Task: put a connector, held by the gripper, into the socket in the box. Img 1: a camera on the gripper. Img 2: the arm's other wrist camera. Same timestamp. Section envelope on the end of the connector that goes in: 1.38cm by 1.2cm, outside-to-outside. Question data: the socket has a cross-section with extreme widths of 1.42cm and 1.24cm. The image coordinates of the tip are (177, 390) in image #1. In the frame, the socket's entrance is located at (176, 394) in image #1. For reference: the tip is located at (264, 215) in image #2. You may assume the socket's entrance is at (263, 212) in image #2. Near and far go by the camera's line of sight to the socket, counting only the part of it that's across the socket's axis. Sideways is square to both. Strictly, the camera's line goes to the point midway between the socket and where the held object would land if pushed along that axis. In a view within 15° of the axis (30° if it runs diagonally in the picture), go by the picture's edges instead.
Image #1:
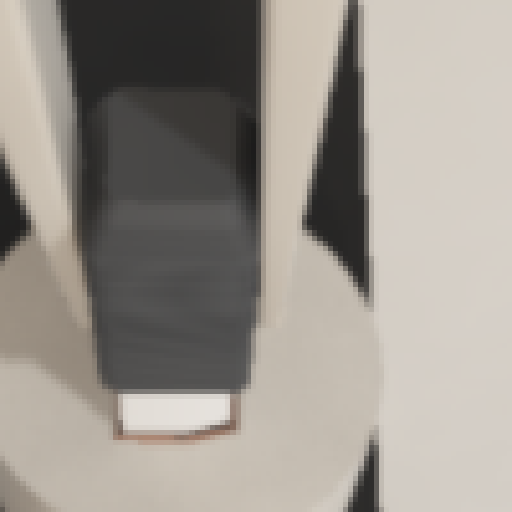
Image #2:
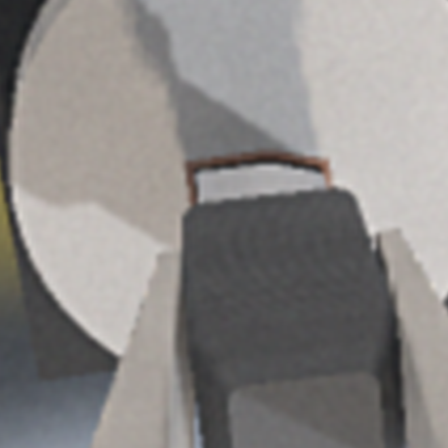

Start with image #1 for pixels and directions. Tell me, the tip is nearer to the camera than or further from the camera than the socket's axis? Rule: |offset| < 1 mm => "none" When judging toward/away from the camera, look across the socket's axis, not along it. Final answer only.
none
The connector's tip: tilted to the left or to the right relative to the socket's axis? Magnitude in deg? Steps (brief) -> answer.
Tip at (177, 390)
30 mm back along its center line: (174, 257)
If it were straight, that would be at (190, 241)
The difference has a component of 14.5 px to the left
At about 9.16 px/mm, that's 14.5 / 9.16 = 1.6 mm
Its back end leans asin(1.6 / 30) = 3° that way, so its tip points to the right
=> 3° right
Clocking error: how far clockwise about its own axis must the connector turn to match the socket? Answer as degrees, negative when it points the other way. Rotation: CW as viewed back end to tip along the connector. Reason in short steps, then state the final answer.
Across its tip, its midline runs from (123, 389) to (230, 391)
Matched to the socket, that would run from (123, 389) to (230, 391)
So it's rolled about 0°
=> 0
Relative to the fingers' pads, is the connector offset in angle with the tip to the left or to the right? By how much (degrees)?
2° left
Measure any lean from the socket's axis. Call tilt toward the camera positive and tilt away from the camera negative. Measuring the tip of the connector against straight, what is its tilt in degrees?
-4°
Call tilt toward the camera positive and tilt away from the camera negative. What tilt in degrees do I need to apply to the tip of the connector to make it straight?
+4°
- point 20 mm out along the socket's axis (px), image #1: (184, 301)
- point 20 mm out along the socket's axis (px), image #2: (288, 275)
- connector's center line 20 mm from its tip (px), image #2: (279, 293)
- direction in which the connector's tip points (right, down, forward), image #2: [-0.09, -0.47, 0.88]
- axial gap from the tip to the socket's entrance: 0.9 mm
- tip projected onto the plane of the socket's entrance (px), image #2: (263, 212)
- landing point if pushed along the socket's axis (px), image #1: (176, 394)
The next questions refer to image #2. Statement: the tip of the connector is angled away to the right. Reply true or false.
true
